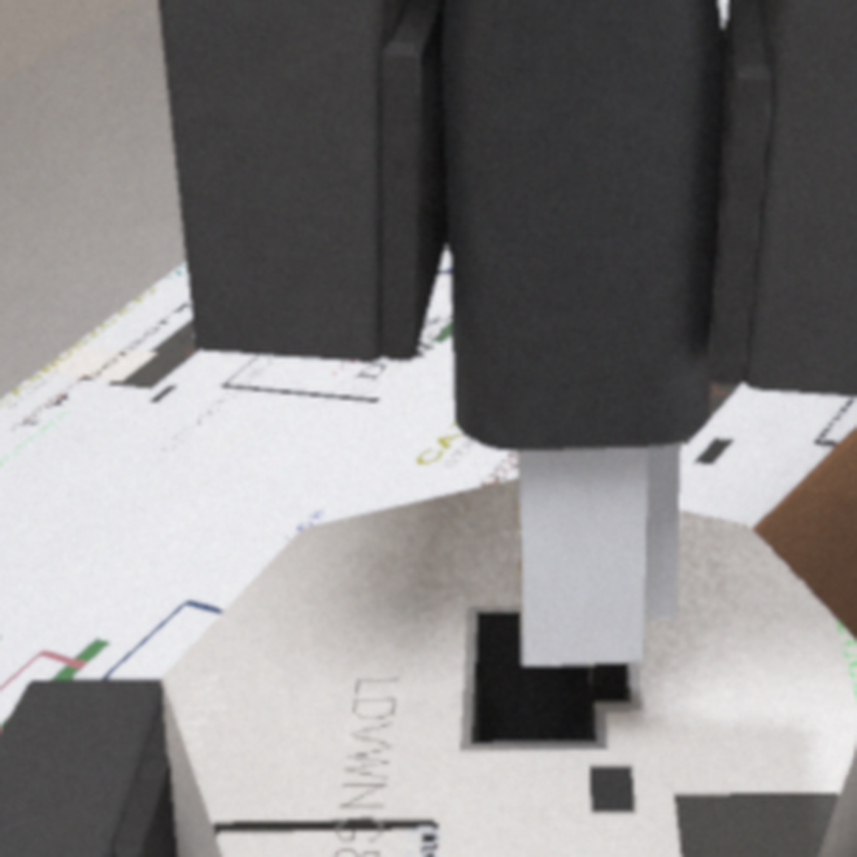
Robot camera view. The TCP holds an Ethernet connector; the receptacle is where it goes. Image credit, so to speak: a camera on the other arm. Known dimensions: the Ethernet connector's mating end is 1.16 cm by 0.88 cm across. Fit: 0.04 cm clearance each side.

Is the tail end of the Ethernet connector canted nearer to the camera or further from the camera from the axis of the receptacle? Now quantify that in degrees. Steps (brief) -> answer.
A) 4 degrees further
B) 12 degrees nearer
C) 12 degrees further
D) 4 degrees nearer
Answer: Leading end at (577, 596)
30 mm back along its center line: (579, 130)
If it were straight, that would be at (584, 115)
The difference has a component of 14.4 px nearer to the camera
At about 6.83 px/mm, that's 14.4 / 6.83 = 2.1 mm
Its tail end leans asin(2.1 / 30) = 4° that way, so its leading end points further from the camera
Answer: D
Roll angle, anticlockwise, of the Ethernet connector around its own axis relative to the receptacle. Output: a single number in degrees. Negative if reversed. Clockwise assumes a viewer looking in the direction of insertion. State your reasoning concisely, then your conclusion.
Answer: Across its leading end, its midline runs from (501, 599) to (652, 593)
Matched to the receptacle, that would run from (501, 598) to (652, 595)
So it's rolled about 2° anticlockwise
Answer: 2
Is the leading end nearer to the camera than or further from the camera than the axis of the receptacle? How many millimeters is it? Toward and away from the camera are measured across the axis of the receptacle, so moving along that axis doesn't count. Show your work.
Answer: Leading end at (577, 596), receptacle at (533, 674)
Gap along the axis ≈ 7.4 mm
Pushed straight in, it lands at (575, 701)
Its miss has a component of 27.1 px nearer to the camera
Scale that way ≈ 10.94 px/mm
Offset = 27.1 / 10.94 = 2.5 mm
Answer: 2.5 mm nearer
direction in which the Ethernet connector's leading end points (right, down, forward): [-0.01, 0.92, 0.39]
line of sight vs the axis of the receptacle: 52 degrees
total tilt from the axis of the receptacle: 4 degrees
